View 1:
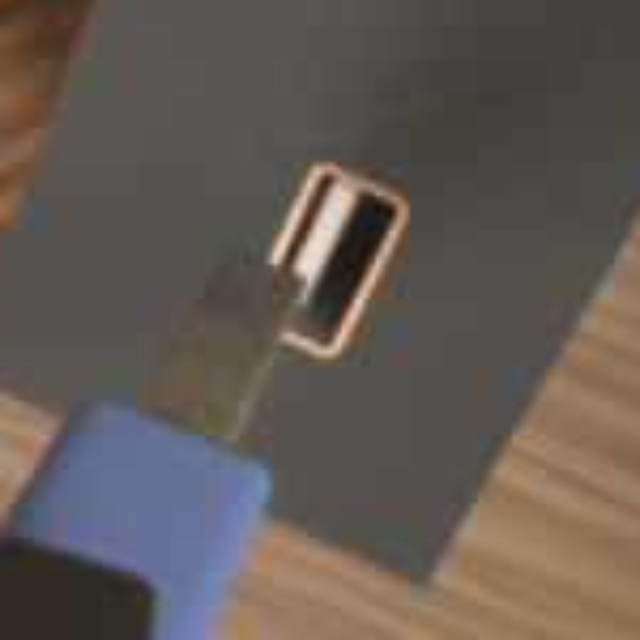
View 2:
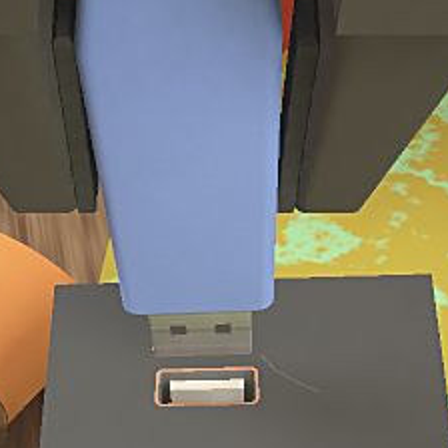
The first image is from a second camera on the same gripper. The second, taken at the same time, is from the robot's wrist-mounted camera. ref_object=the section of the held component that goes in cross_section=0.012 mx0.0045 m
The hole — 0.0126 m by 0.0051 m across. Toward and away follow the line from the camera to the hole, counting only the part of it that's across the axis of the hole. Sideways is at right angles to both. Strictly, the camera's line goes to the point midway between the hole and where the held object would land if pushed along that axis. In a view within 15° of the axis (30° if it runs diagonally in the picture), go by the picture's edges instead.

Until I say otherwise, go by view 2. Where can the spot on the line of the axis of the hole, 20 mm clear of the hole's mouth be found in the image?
(200, 283)
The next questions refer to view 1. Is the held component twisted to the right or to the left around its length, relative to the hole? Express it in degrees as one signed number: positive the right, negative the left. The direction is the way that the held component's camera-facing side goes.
-0.5
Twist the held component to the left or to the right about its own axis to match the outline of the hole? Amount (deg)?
Right, 0.5 degrees
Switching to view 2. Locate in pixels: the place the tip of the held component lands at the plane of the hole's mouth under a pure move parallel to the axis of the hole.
(204, 372)
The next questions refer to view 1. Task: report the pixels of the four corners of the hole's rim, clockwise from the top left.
(322, 167), (403, 205), (330, 352), (252, 316)
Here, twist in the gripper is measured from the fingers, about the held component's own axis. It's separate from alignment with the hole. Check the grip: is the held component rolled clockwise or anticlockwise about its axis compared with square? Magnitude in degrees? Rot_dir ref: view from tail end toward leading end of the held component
0.0 degrees
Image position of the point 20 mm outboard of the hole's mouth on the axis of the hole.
(155, 576)
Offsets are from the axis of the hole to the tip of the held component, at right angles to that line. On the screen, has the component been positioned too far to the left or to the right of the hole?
It has been positioned too far to the left.
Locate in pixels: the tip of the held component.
(238, 334)
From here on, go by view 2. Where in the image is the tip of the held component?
(202, 341)
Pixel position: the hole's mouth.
(206, 386)
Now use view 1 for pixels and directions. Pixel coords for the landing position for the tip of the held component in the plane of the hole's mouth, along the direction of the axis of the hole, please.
(288, 248)
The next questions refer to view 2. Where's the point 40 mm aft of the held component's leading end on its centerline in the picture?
(182, 75)
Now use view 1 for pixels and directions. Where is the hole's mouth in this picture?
(326, 262)
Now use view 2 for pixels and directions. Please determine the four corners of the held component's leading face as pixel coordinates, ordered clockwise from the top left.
(155, 328), (250, 325), (251, 355), (154, 358)
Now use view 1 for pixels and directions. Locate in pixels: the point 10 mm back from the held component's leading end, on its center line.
(154, 497)
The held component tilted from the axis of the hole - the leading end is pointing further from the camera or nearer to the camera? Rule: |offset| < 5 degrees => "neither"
neither
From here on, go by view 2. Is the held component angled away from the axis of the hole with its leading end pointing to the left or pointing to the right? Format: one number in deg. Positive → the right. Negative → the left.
0.3
